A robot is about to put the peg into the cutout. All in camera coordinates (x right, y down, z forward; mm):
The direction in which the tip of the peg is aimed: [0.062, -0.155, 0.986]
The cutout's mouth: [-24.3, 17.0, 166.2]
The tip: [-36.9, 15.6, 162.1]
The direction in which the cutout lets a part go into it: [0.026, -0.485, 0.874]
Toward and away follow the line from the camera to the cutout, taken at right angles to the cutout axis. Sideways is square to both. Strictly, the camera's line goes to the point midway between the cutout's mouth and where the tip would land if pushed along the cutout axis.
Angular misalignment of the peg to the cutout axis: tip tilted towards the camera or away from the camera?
Away
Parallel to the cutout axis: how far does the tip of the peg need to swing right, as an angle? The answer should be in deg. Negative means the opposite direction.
-9
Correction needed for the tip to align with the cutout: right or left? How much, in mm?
Right, 12.8 mm
